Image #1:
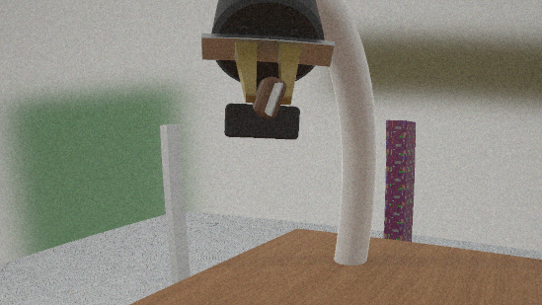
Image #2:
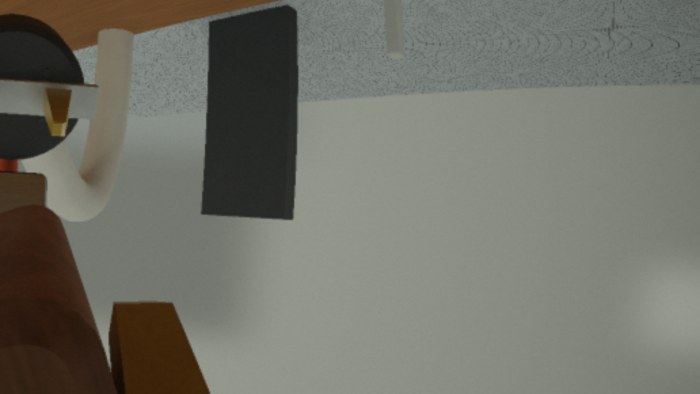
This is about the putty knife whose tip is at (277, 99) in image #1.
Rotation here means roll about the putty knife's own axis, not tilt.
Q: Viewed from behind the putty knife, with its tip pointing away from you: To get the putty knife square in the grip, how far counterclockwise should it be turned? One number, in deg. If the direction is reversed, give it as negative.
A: -16
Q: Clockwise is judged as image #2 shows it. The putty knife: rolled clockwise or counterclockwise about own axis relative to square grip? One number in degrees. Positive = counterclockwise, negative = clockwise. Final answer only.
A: 16
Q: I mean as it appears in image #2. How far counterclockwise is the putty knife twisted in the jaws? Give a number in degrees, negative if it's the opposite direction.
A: 16
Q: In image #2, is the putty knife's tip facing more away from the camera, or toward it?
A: Away
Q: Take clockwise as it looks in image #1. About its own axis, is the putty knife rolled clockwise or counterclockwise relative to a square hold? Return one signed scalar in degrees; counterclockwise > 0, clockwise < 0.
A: -16
